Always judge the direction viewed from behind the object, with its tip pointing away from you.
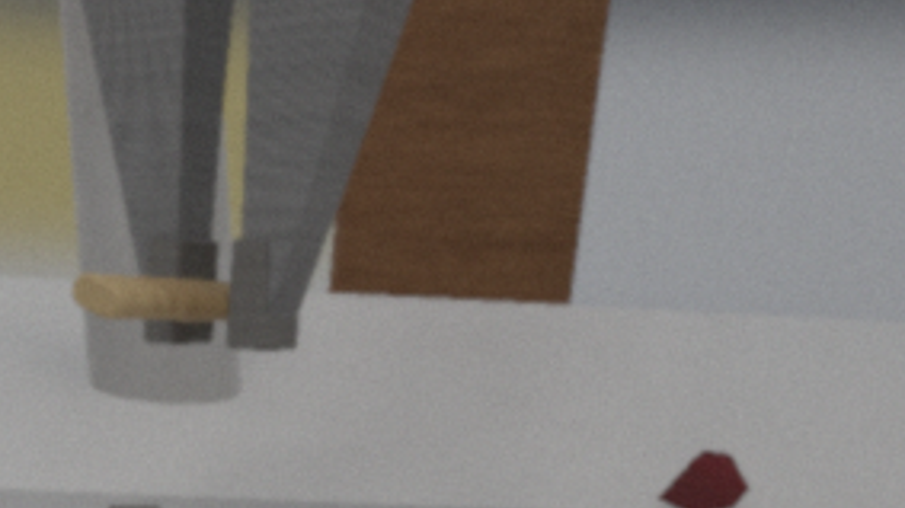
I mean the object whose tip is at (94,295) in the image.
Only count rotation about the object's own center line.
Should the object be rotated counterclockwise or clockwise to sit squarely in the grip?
Clockwise
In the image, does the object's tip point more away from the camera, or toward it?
Toward
